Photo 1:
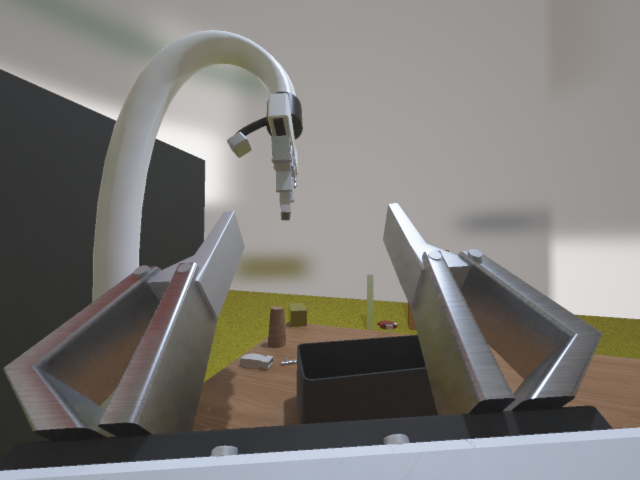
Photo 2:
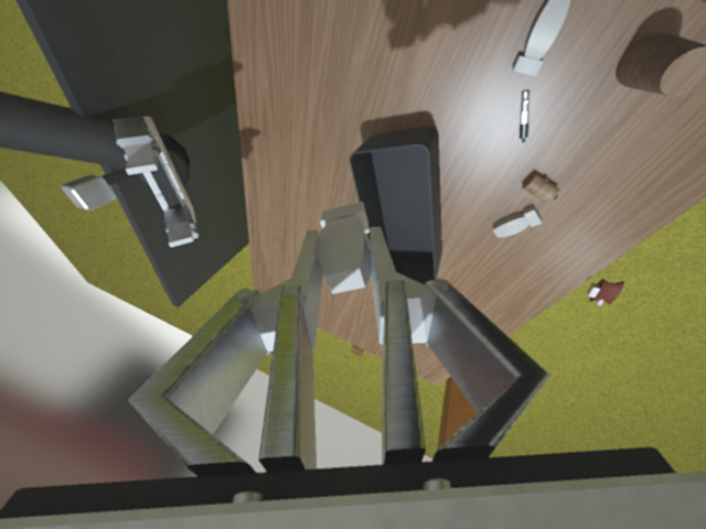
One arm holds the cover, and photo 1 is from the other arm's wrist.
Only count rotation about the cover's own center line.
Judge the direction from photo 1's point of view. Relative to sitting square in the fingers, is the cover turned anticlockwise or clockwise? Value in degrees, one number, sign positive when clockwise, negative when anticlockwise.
11.8
